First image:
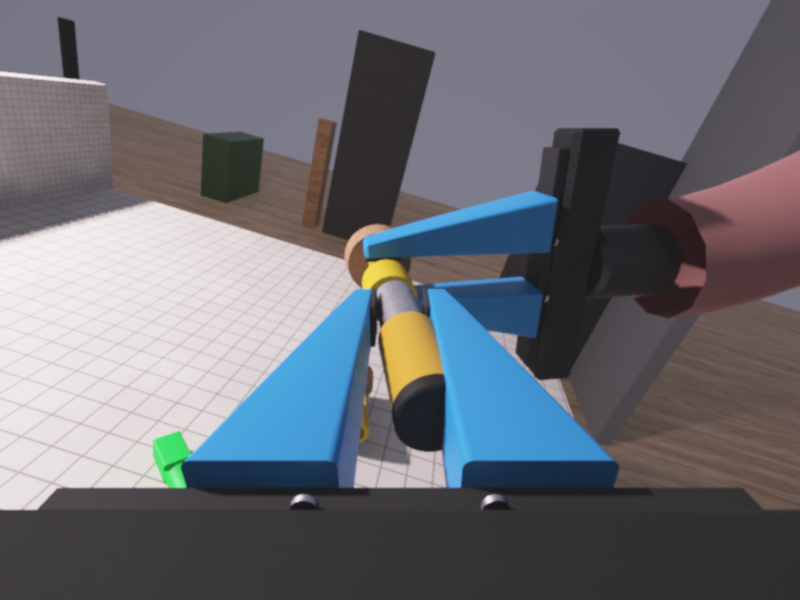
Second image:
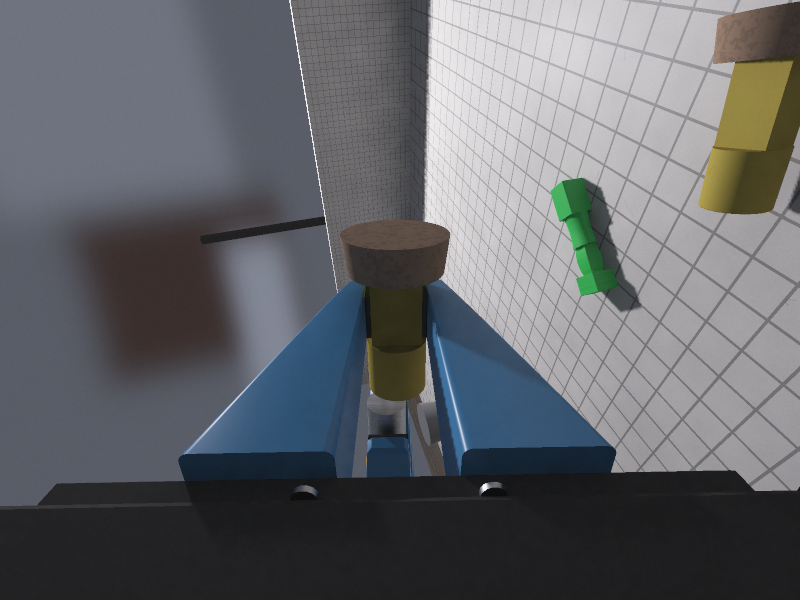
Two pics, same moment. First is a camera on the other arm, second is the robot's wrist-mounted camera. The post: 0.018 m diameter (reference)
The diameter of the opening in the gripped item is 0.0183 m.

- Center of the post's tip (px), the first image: [394, 299]
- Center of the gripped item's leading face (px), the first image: [391, 300]
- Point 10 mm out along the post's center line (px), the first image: [391, 290]
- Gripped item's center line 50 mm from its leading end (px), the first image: [380, 266]
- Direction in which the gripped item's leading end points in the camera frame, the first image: [0.15, 0.40, -0.90]
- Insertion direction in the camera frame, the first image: [0.15, 0.40, -0.90]
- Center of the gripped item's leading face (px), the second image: [397, 383]
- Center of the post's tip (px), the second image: [386, 401]
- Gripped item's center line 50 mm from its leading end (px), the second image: [395, 280]
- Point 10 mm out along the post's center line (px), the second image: [385, 383]
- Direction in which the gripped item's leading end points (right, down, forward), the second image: [0.01, 0.90, 0.43]
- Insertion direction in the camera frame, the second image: [0.01, 0.90, 0.43]
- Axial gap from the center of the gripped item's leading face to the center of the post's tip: 10.4 mm
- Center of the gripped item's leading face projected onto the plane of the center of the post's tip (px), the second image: [397, 401]
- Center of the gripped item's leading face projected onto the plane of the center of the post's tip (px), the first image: [395, 309]

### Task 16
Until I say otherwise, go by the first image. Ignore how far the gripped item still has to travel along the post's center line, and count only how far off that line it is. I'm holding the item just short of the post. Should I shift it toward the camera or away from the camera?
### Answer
I should shift it toward the camera.

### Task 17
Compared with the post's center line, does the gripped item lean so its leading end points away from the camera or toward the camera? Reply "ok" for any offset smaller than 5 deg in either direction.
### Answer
ok
